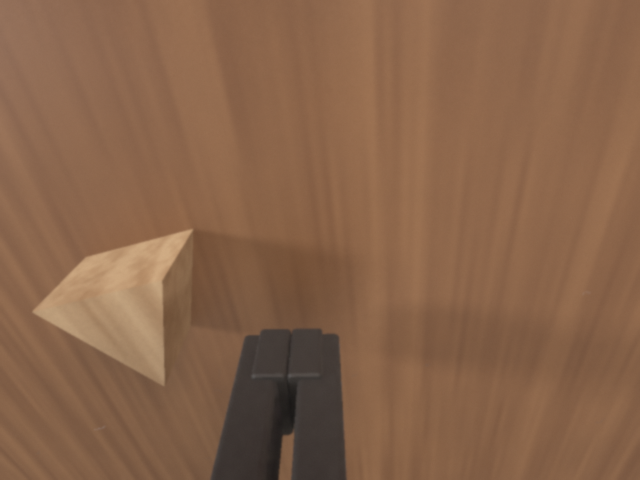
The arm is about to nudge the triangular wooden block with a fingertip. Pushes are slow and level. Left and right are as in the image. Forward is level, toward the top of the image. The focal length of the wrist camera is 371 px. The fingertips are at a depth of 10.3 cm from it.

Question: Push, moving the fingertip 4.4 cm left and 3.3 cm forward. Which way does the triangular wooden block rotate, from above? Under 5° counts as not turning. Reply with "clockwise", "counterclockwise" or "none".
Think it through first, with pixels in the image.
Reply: The push goes from [294, 358] to [99, 259].
In the image, it goes mostly left.
The center of mass is at [141, 299]. Projected to the push's height, it's at [130, 315].
The push's line passes above the center of mass.
Pushing left, above the center of mass, turns it counterclockwise.
Answer: counterclockwise

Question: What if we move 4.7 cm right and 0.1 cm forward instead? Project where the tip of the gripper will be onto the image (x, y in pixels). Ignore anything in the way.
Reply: [463, 356]
